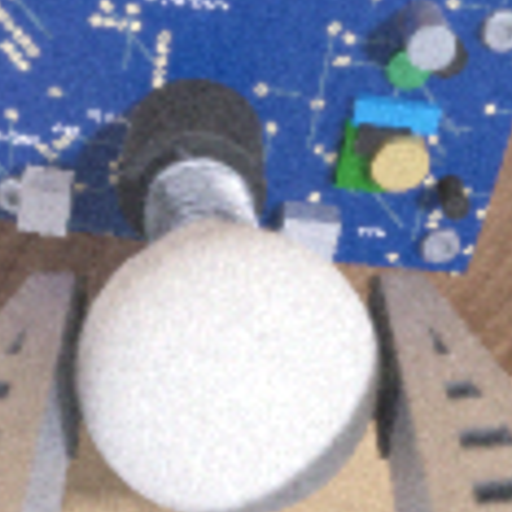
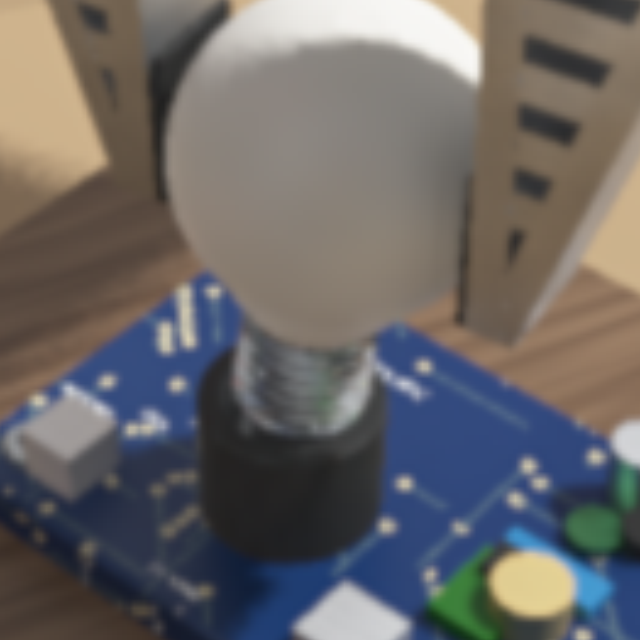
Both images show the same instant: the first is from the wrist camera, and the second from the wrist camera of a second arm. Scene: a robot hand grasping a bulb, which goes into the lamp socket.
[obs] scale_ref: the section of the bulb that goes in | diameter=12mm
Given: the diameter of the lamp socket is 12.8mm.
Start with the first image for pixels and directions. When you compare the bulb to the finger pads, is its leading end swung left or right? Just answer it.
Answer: left
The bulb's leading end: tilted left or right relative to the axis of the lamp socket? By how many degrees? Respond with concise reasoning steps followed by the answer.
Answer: Leading end at [197, 200]
30 mm back along its center line: [230, 390]
If it were straight, that would be at [188, 388]
The difference has a component of 42.2 px right
At about 11.4 px/mm, that's 42.2 / 11.4 = 3.7 mm
Its rear end leans asin(3.7 / 30) = 7° that way, so its leading end points left
Final answer: 7° left
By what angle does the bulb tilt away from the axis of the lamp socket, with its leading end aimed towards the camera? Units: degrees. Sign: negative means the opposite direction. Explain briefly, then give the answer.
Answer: If it were straight, the bulb would be seen about 34° from end-on
It's seen about 35° from end-on
Its rear end leans 35 - 34 = 1° farther from the camera, so its leading end points closer to the camera
Final answer: 1
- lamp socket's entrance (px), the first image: [191, 197]
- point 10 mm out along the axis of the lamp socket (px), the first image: [188, 249]
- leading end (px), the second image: [299, 389]
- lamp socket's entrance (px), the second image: [292, 394]
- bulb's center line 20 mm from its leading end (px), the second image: [327, 227]
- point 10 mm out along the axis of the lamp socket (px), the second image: [293, 309]
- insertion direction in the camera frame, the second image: [0.00, 0.72, 0.69]
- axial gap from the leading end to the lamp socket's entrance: 0.8 mm
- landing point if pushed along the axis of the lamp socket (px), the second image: [299, 396]
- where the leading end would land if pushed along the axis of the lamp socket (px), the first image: [197, 196]
